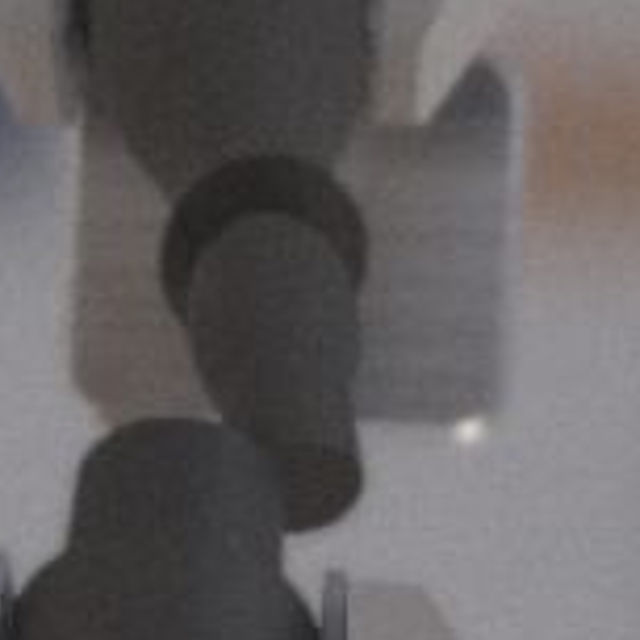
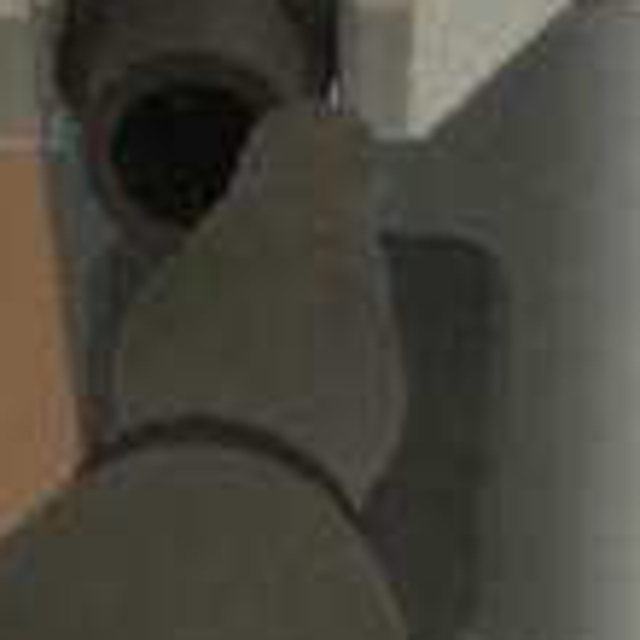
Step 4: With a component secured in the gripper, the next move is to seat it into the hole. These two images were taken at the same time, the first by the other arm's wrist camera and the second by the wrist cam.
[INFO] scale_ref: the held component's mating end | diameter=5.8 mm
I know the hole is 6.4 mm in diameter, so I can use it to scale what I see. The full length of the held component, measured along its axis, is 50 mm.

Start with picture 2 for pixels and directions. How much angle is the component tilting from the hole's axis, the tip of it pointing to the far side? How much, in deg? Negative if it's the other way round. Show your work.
If it were straight, the component would be seen about 29° from end-on
It's seen about 29° from end-on
Its back end leans 29 - 29 = 0°
Answer: 0
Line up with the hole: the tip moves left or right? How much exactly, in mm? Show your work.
Tip at (316, 164), hole at (190, 156)
Gap along the axis ≈ 0.5 mm
Pushed straight in, it lands at (316, 157)
Its miss has a component of 125.1 px right
Scale that way ≈ 25.1 px/mm
Offset = 125.1 / 25.1 = 5.0 mm
Answer: 5.0 mm left
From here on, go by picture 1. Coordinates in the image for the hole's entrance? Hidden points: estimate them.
(180, 495)
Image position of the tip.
(299, 490)
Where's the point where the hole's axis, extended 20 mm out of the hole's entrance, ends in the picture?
(208, 213)
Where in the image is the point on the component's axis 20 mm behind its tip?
(255, 211)
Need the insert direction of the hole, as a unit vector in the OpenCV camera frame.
[-0.05, 0.77, -0.64]
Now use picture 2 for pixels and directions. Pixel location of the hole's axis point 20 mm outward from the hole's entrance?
(169, 455)
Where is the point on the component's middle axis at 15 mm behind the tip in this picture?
(261, 376)
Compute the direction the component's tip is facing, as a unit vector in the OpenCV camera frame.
[0.16, -0.71, 0.69]
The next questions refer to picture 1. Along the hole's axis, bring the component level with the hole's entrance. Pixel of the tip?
(299, 498)
